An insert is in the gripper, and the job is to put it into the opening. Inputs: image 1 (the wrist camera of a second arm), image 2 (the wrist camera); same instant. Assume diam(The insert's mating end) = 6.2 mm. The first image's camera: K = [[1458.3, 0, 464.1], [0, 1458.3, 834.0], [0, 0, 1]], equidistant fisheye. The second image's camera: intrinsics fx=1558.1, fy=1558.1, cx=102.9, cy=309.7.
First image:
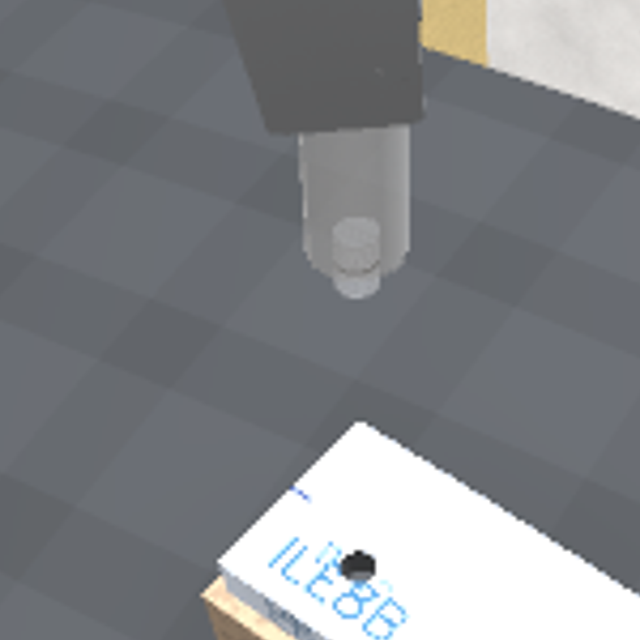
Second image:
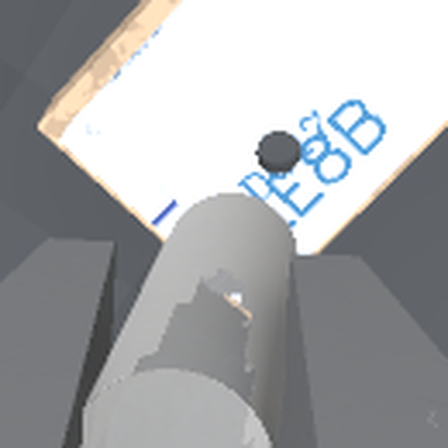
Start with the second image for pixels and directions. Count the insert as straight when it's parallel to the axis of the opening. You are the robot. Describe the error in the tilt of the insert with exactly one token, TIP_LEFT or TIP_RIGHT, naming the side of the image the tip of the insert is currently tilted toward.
TIP_RIGHT

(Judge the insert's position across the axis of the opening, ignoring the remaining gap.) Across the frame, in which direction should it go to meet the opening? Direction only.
right

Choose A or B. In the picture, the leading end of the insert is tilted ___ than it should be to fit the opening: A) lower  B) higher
A

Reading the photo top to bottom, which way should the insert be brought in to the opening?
Toward the bottom

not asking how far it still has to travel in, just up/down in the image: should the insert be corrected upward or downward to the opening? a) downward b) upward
a

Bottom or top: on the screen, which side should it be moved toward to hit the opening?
bottom
